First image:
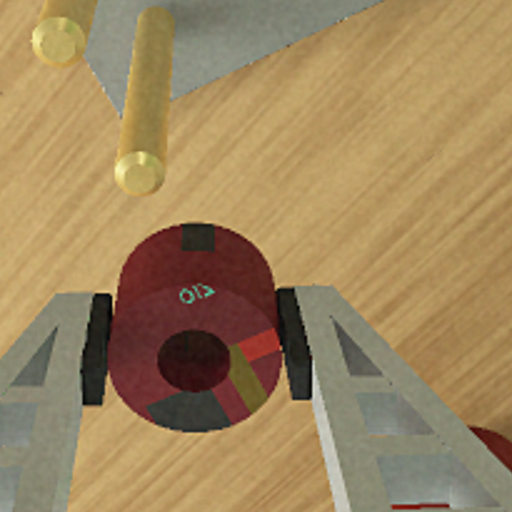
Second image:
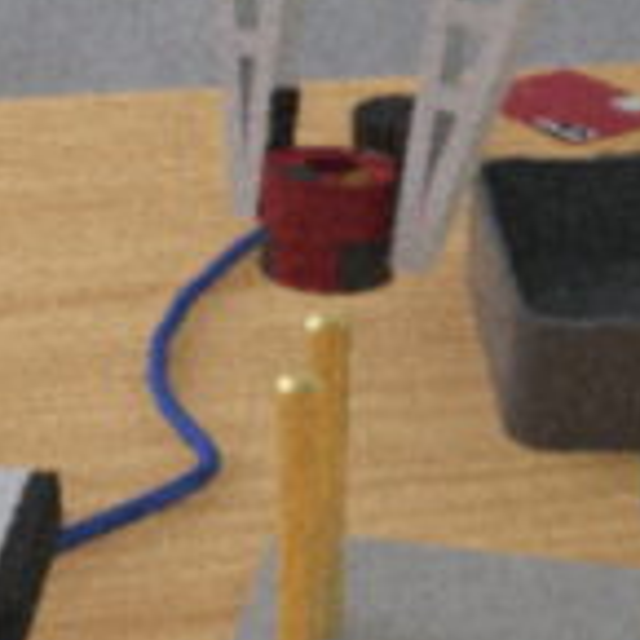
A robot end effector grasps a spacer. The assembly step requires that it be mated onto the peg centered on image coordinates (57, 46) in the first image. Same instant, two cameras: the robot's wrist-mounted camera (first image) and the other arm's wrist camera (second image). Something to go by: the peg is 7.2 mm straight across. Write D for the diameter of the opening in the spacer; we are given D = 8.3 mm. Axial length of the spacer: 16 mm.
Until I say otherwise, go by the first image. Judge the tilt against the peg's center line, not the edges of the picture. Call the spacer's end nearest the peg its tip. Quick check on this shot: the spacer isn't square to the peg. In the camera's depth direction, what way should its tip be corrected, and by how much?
Toward the camera, 5°

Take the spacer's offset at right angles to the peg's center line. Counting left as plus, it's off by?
-22 mm

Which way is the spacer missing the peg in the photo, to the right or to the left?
It's missing it to the right.

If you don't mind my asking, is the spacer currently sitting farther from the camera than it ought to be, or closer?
farther

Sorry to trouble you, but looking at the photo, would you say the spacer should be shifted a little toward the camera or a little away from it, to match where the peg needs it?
toward
